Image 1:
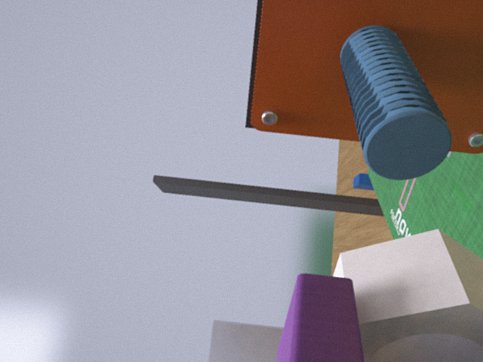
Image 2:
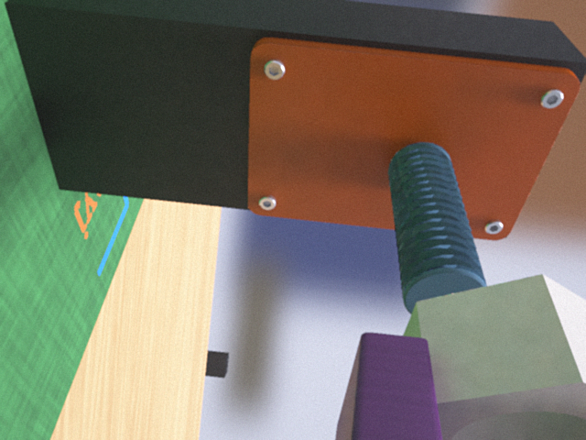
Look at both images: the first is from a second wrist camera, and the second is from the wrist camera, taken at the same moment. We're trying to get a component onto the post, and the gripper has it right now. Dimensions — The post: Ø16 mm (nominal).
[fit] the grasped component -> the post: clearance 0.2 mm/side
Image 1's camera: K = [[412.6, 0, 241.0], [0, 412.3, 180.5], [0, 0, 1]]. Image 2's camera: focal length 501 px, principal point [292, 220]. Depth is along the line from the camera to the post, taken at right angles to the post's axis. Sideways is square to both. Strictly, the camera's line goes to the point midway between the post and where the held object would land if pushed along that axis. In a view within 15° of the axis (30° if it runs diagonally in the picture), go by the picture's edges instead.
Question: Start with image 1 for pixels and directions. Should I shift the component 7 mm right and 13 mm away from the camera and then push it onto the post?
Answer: Not yet. That move goes the wrong way. Swing the component's back end 4 deg away from the camera, pivoting on its leading end. Move the component 7 mm right and 13 mm towards the camera. Then guide it straight on.
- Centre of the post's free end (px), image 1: [407, 149]
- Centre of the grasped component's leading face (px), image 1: [406, 291]
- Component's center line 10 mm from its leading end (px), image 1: [421, 344]
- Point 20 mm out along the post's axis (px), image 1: [438, 229]
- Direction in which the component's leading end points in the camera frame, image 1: [0.09, -0.59, 0.80]
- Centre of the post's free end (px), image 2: [445, 299]
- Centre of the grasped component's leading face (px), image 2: [496, 341]
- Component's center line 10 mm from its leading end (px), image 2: [515, 413]
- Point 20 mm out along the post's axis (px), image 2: [464, 398]
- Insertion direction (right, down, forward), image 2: [0.08, -0.65, 0.76]
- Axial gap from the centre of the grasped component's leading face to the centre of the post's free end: 20 mm
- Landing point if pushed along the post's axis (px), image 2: [469, 240]
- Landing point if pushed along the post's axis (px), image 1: [384, 209]
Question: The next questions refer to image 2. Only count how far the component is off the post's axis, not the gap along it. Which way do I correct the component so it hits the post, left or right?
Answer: left
